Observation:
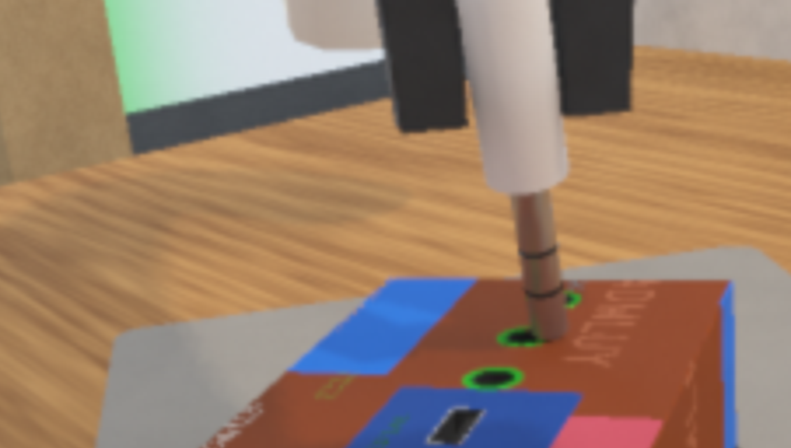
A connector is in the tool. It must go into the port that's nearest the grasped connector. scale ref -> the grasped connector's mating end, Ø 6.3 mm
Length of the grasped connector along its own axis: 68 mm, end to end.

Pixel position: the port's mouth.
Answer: (525, 336)
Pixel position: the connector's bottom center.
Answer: (550, 333)
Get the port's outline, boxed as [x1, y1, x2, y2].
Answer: [505, 329, 546, 344]
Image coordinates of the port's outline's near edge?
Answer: (526, 344)
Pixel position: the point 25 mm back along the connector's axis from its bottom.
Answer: (531, 201)
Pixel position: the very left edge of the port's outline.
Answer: (505, 338)
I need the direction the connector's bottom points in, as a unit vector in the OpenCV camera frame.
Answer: [0.17, 0.78, 0.60]
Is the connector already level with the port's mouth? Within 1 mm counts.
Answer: Yes
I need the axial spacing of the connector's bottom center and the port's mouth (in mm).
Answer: 0.7
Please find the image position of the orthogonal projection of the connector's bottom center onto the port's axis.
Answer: (525, 333)
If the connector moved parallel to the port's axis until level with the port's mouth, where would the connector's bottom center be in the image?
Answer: (550, 337)
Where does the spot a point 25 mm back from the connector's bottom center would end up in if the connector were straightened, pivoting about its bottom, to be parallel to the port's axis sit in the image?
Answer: (539, 186)
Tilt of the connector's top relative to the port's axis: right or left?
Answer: Left
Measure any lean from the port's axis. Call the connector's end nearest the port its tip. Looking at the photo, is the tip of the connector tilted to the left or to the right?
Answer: To the right.
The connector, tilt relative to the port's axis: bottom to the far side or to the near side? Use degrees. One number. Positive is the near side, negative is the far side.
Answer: -14.2
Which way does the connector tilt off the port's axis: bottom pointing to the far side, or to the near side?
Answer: Far side
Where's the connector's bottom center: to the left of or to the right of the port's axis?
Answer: Right
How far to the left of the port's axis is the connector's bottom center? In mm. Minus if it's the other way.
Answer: -4.1
